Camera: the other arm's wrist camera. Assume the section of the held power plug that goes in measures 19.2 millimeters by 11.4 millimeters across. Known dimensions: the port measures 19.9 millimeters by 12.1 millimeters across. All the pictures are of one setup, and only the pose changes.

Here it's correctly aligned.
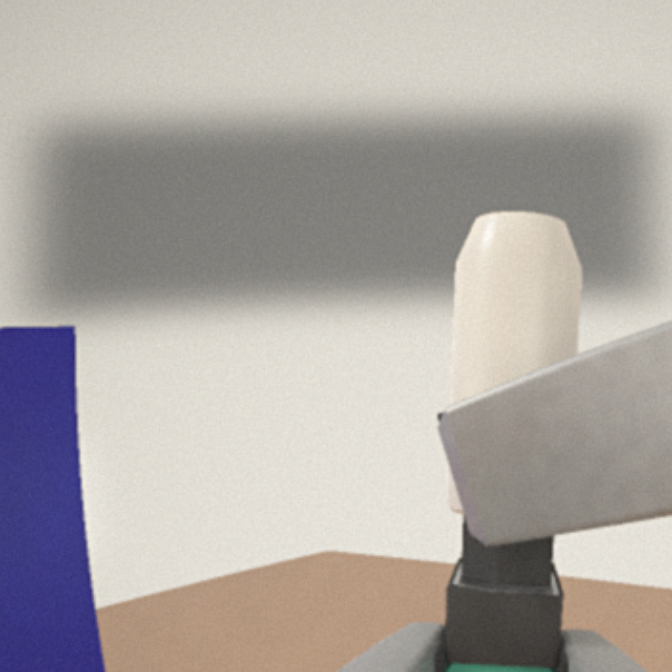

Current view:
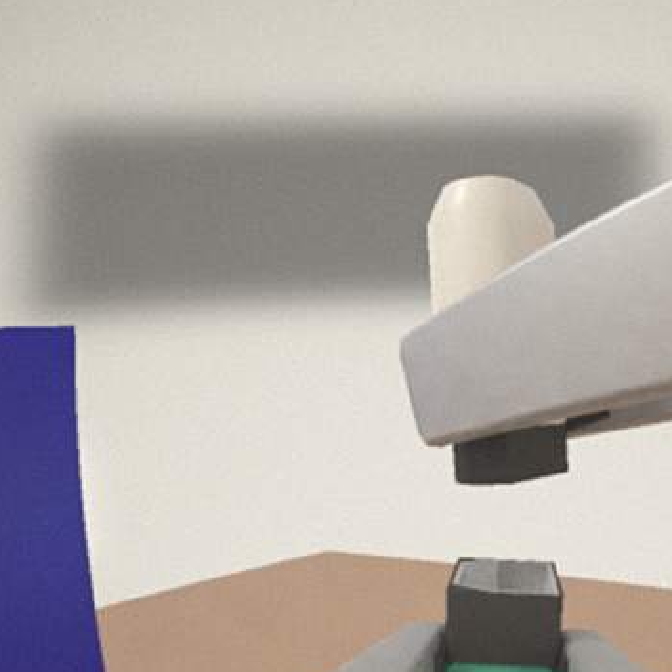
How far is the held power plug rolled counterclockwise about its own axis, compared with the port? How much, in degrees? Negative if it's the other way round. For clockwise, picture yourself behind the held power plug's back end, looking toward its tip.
-30
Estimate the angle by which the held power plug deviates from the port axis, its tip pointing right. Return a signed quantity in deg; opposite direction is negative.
6
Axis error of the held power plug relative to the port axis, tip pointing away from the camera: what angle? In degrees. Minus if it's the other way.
0

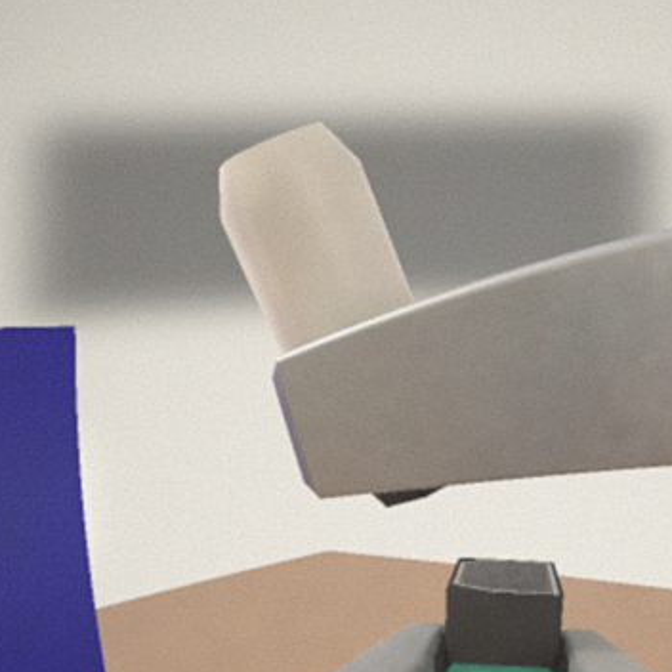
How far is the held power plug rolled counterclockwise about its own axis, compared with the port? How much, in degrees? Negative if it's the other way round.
26
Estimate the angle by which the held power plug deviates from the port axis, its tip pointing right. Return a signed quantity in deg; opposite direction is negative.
21
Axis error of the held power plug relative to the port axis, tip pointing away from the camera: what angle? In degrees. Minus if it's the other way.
23

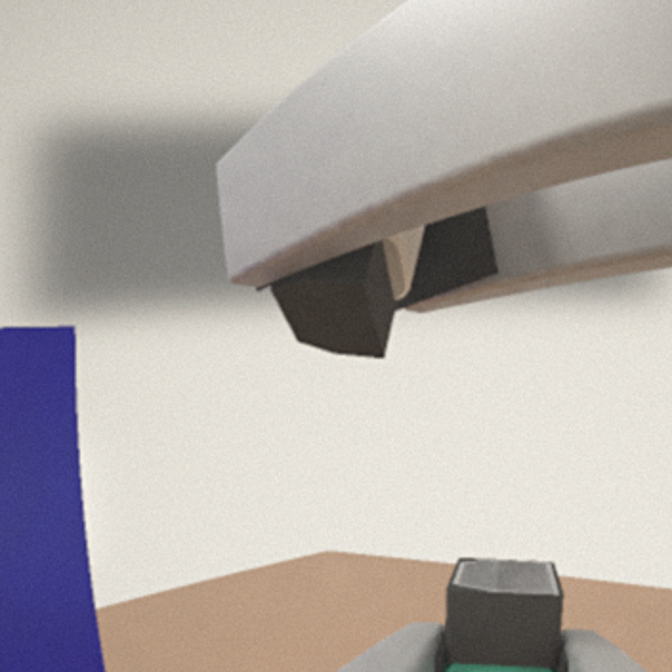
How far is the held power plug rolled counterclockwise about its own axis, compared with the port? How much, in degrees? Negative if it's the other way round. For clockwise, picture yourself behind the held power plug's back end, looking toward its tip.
1
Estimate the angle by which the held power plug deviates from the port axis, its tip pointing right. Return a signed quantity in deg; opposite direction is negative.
-8
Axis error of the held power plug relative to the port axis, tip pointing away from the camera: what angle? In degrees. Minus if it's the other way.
-20

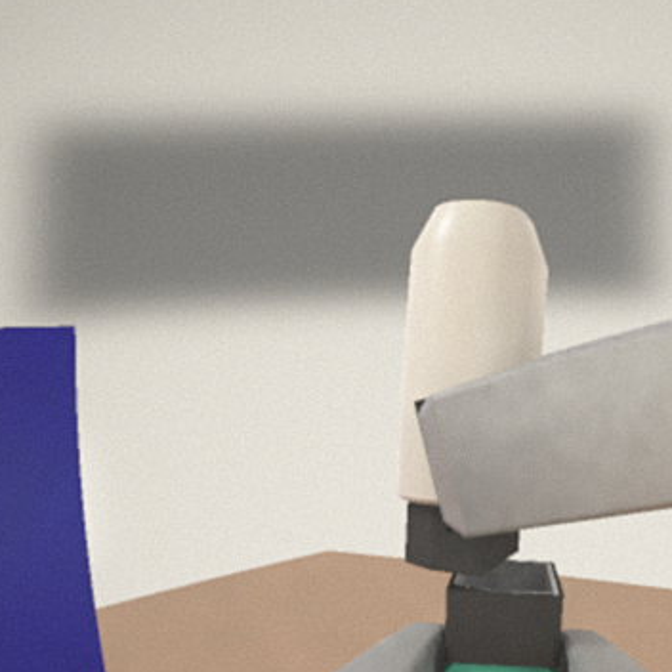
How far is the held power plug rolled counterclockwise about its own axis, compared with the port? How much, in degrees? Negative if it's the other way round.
-14
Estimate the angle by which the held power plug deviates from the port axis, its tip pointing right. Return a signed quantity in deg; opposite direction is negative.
-2
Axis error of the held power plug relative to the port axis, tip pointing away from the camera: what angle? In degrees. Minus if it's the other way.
0

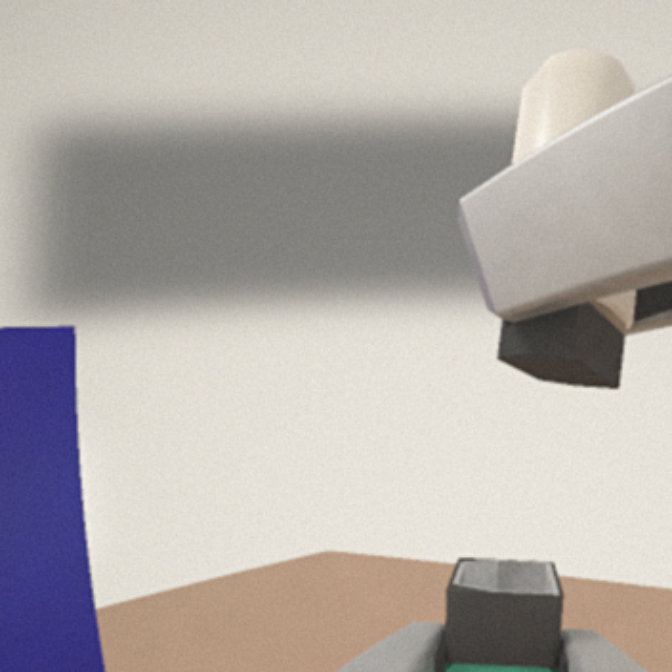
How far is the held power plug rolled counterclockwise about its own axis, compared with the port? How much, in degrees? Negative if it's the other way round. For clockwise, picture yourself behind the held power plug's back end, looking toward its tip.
-26
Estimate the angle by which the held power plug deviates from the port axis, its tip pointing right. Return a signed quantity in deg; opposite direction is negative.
-5
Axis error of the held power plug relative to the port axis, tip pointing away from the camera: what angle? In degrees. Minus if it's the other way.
-6

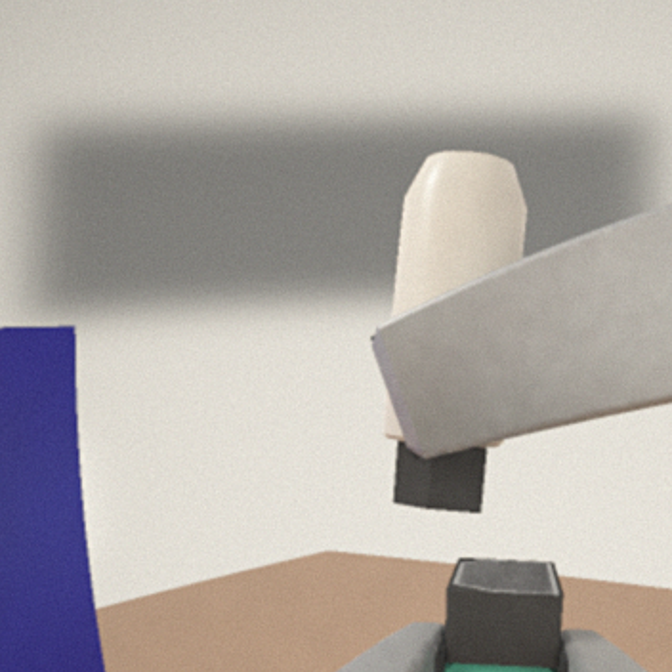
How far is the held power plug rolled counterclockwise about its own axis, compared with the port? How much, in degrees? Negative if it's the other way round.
4
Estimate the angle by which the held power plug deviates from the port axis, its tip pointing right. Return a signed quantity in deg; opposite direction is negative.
-3
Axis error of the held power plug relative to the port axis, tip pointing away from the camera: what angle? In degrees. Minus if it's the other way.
2

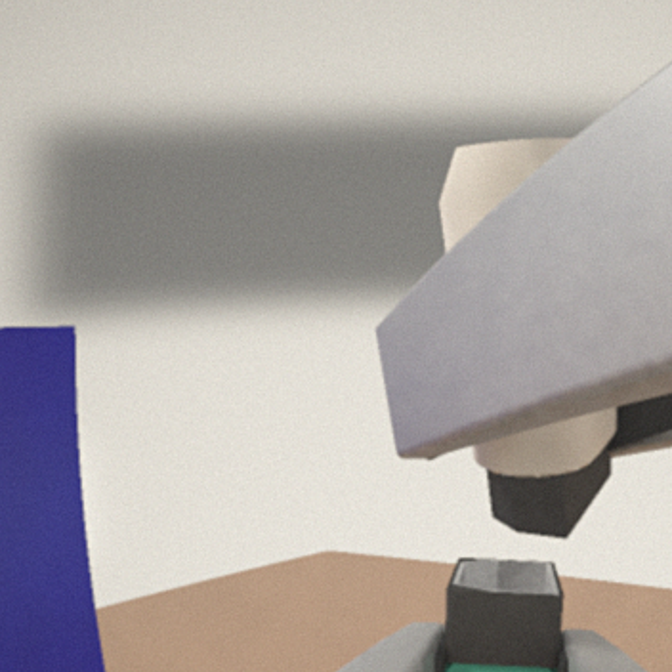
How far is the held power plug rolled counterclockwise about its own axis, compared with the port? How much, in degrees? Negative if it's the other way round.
-24
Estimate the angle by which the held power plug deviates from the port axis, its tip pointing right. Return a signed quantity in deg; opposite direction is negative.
7
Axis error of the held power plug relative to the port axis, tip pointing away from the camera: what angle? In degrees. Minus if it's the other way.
21
